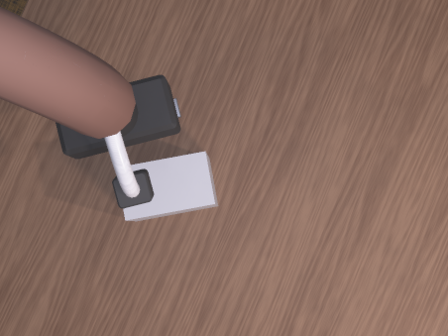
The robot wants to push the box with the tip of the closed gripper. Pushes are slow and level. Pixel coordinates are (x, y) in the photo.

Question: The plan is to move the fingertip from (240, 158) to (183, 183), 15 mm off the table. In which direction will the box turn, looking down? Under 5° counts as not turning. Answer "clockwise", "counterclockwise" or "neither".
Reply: neither
